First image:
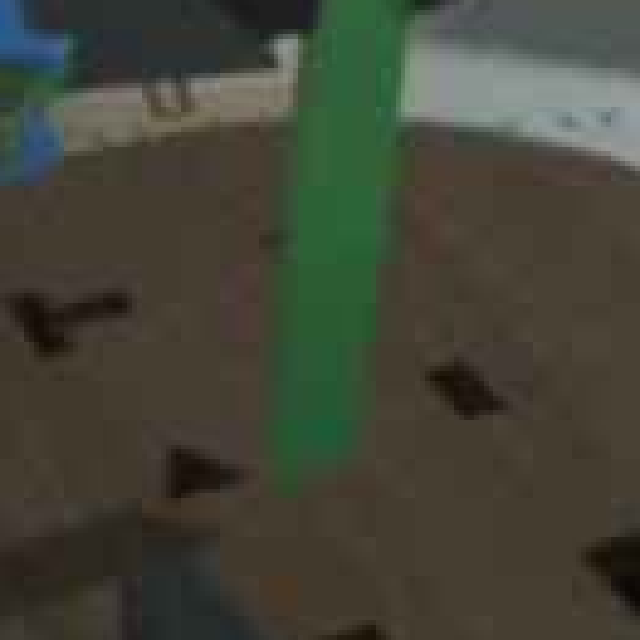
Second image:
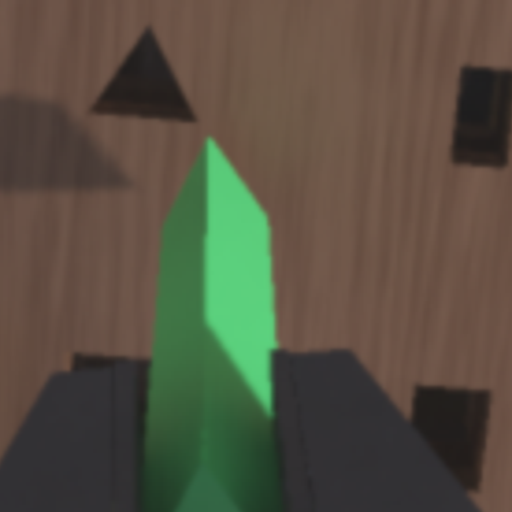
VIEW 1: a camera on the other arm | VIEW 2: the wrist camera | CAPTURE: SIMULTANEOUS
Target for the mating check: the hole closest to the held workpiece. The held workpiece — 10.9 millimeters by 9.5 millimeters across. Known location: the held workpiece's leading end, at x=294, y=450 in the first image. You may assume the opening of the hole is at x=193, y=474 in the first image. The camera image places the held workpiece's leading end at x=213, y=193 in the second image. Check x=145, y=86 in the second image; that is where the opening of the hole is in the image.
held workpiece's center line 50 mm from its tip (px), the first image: x=340, y=42
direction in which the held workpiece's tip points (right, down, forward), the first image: [-0.06, 0.74, 0.67]
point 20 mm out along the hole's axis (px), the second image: x=128, y=127
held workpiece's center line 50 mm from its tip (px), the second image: x=210, y=396
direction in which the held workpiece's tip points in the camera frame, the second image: [-0.10, -0.36, 0.93]
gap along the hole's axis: 7 mm
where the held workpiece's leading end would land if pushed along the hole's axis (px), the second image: x=216, y=177
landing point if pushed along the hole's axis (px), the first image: x=294, y=499
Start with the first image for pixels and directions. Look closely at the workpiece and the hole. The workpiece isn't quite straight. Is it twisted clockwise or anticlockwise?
anticlockwise
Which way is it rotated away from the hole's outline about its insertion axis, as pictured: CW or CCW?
CCW
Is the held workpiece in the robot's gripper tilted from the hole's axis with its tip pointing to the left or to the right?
left
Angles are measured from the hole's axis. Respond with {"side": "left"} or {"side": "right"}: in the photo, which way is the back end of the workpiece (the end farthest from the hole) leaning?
{"side": "right"}
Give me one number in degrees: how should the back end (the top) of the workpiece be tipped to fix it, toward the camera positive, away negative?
-3°
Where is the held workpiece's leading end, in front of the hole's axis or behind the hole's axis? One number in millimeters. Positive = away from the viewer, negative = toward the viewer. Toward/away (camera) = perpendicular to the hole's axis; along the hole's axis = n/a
-5
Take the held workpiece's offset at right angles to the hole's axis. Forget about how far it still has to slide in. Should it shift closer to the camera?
No
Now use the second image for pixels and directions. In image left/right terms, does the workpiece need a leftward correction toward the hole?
Yes
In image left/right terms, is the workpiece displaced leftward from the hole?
No
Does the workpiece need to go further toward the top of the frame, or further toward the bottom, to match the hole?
Further toward the top
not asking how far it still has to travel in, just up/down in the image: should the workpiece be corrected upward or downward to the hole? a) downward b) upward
b
